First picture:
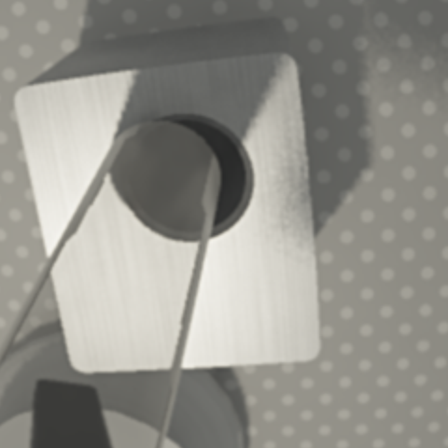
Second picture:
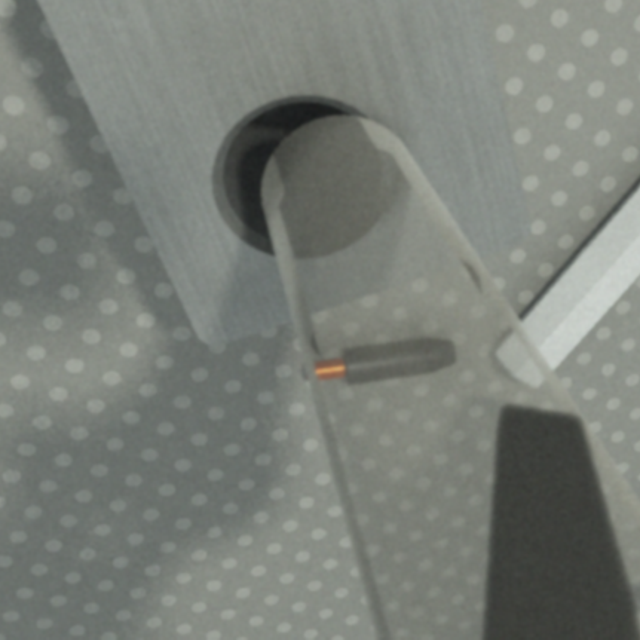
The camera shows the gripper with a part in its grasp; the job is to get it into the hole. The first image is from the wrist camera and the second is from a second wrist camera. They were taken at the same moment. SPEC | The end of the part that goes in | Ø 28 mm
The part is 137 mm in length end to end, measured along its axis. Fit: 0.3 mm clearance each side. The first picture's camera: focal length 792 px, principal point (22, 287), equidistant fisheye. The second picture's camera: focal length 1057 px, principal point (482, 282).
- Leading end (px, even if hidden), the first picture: (161, 175)
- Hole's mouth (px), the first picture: (186, 179)
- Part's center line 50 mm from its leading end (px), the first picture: (122, 283)
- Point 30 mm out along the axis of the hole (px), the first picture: (173, 225)
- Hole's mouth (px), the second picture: (305, 180)
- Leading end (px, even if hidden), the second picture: (339, 188)
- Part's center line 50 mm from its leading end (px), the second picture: (396, 316)
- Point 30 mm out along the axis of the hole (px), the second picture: (328, 264)
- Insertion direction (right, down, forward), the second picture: [-0.26, -0.52, 0.82]
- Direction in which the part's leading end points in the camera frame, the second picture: [-0.27, -0.43, 0.86]
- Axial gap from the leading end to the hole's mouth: 2 mm
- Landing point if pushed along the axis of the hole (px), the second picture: (338, 183)
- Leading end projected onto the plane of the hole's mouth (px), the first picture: (163, 172)
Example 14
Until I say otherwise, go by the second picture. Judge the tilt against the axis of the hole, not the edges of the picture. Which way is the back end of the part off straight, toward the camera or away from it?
Toward the camera, by 5°.
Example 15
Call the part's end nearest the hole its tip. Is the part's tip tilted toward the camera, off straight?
No.
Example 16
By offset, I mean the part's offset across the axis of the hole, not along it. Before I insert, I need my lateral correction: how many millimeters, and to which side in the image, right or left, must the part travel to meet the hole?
6 mm, left
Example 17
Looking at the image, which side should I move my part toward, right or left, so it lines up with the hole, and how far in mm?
Left, 6 mm
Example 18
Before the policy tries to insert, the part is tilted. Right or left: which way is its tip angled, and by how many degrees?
Left, 2 degrees
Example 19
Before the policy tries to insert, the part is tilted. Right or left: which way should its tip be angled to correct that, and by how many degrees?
Right, 2 degrees
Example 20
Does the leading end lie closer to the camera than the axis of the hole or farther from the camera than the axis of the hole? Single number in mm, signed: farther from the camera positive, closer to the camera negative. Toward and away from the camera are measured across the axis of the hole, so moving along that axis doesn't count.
2
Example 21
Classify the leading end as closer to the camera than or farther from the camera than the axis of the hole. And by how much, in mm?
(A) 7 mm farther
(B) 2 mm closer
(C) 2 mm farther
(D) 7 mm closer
C
